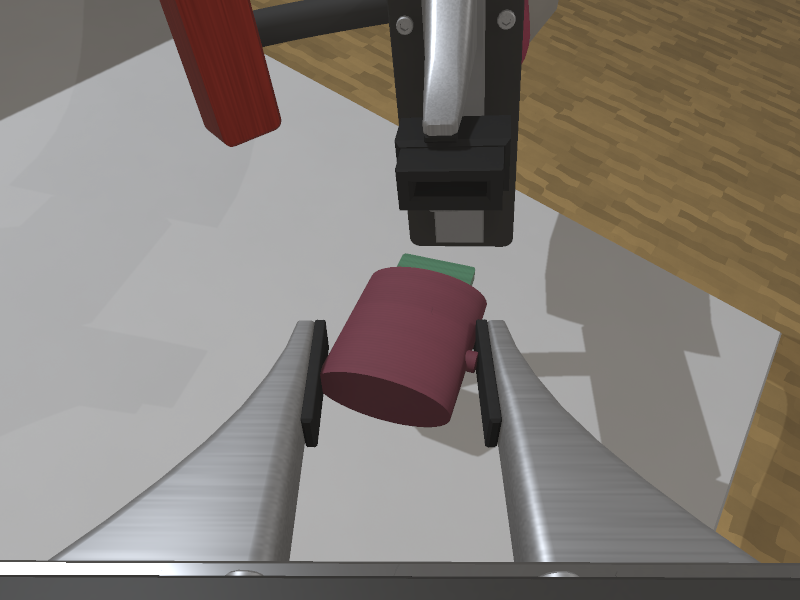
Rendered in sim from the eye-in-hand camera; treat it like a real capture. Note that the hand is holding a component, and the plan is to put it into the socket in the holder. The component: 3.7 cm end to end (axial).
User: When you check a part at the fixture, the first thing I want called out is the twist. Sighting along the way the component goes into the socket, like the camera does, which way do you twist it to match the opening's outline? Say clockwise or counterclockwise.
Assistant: counterclockwise

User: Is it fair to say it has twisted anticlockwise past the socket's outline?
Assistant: No

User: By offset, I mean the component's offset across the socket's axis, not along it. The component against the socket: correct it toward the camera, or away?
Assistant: toward the camera

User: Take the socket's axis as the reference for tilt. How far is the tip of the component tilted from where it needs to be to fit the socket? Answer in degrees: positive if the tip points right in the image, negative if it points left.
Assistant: +10°

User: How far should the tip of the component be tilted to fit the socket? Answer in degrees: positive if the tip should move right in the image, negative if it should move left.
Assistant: -10°

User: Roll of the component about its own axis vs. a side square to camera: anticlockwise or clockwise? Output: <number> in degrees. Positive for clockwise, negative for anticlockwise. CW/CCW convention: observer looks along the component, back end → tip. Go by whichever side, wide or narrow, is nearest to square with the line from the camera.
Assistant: -15

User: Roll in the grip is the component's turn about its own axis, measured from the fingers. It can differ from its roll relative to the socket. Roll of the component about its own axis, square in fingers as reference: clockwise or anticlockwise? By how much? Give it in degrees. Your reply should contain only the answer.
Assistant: 0 degrees

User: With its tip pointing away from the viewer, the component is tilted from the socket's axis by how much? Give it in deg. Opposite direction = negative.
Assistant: -1
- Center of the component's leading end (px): [439, 264]
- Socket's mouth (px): [449, 191]
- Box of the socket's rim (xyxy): [411, 183, 486, 198]
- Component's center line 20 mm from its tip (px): [411, 329]
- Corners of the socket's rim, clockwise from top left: [411, 184], [486, 183], [486, 198], [413, 198]
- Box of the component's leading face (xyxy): [405, 253, 474, 276]
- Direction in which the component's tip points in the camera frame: [0.32, -0.66, 0.68]
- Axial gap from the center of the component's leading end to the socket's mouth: 1.92 cm
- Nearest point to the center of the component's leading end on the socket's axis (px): [442, 242]
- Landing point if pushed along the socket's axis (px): [446, 213]
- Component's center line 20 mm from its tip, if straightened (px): [429, 332]
